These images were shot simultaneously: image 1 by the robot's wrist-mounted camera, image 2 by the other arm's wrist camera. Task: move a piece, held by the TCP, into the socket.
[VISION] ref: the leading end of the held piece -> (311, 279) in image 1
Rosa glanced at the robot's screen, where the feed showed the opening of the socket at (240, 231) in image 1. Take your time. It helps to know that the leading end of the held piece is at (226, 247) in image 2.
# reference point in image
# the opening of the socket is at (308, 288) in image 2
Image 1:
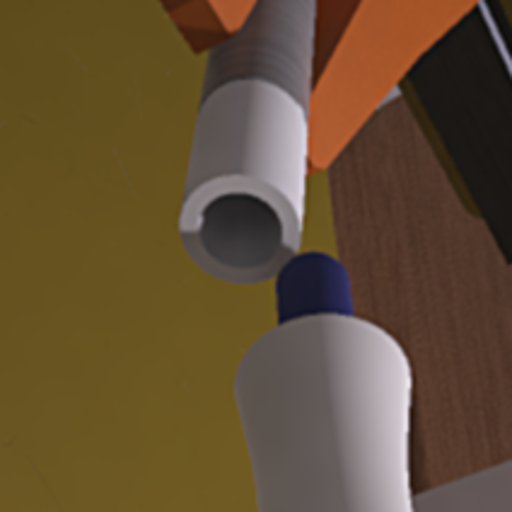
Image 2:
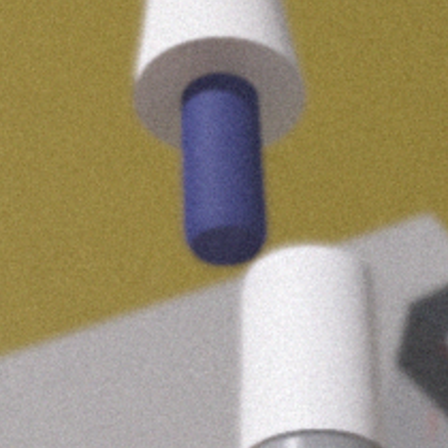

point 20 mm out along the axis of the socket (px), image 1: (222, 394)
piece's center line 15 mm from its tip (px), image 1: (323, 398)
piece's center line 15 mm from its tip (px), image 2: (219, 88)
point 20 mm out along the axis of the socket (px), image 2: (303, 96)
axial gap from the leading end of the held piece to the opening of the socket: 1.5 mm
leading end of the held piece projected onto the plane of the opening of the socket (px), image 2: (226, 263)
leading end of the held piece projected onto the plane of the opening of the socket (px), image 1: (312, 268)
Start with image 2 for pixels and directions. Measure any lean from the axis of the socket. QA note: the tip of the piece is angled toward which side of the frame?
Right
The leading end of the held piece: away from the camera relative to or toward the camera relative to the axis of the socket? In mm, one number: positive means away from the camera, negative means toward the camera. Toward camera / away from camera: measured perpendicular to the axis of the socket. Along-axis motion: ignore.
-3.1
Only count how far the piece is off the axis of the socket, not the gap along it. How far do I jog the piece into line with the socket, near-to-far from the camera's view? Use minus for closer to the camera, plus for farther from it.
+3.1 mm
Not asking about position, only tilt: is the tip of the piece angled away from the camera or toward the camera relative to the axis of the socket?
away
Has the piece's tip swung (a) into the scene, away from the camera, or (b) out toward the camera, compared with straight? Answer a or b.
a
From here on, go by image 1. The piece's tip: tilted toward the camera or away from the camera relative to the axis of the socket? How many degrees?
1° away
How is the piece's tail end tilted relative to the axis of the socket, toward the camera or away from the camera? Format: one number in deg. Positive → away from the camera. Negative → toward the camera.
-1
